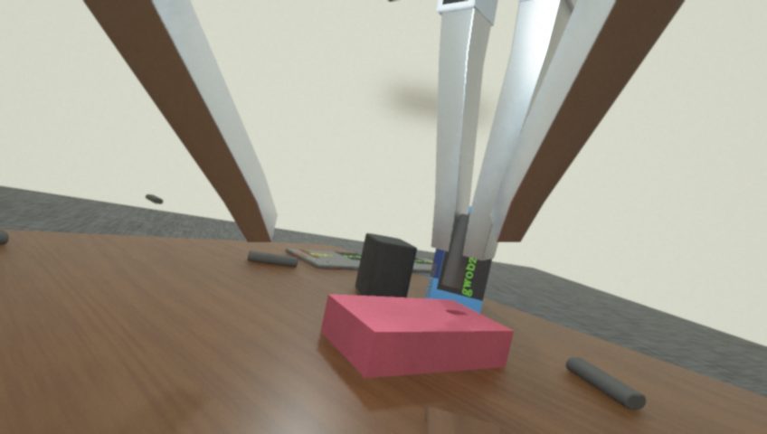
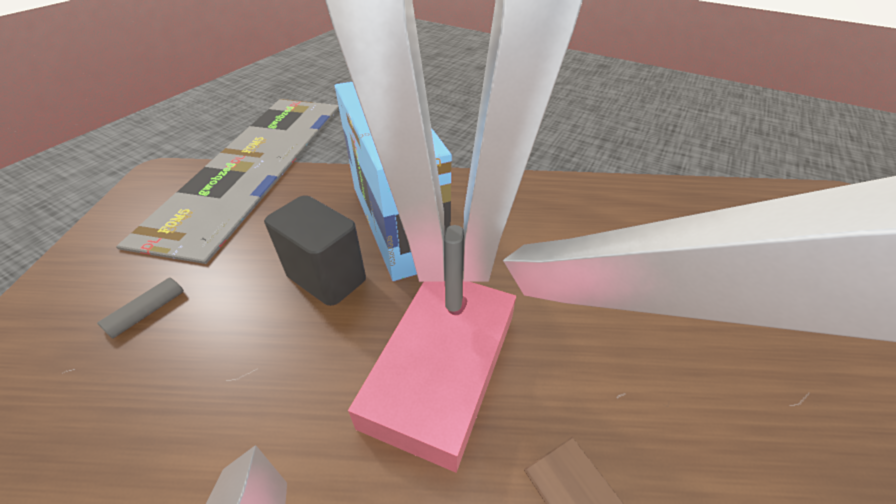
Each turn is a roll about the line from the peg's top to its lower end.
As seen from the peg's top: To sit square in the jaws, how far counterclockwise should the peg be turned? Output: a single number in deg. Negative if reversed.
+7
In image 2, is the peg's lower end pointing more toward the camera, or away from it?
away
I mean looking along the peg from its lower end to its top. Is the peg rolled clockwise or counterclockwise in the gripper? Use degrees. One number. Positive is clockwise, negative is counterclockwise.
-7
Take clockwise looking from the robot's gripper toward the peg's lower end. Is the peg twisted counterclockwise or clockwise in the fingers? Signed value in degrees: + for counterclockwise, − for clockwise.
-7
